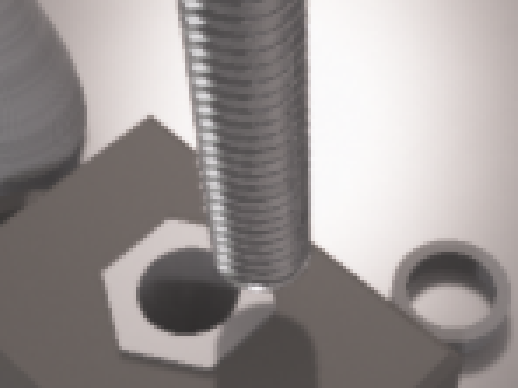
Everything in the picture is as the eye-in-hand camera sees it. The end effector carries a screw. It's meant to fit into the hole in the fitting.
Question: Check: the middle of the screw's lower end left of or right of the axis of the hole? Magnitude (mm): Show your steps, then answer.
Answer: Tip at [262, 251], hole at [188, 290]
Gap along the axis ≈ 10.8 mm
Pushed straight in, it lands at [265, 287]
Its miss has a component of 75.9 px right
Scale that way ≈ 6.19 px/mm
Offset = 75.9 / 6.19 = 12.3 mm
So: Right, 12.3 mm

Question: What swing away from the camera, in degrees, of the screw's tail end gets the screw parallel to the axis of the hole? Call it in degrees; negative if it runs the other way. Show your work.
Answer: If it were straight, the screw would be seen about 34° from end-on
It's seen about 34° from end-on
Its tail end leans 34 - 34 = 0°
So: 0

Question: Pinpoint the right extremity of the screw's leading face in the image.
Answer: [308, 245]

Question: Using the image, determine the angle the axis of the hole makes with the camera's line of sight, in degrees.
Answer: 32 degrees

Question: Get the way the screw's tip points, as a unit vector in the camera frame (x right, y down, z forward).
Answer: [0.02, 0.58, 0.82]

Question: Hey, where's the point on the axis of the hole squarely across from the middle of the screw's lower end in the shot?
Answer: [182, 253]
